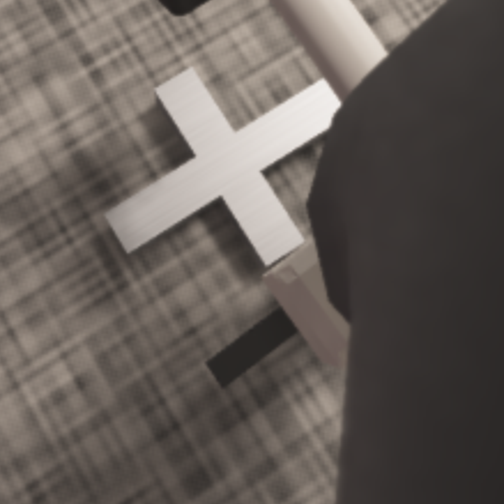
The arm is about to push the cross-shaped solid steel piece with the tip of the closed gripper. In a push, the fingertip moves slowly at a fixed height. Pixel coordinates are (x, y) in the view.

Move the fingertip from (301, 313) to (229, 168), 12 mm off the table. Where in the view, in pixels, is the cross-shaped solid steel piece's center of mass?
(226, 168)

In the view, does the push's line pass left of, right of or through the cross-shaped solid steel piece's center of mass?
Through it

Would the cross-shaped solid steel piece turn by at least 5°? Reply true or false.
false
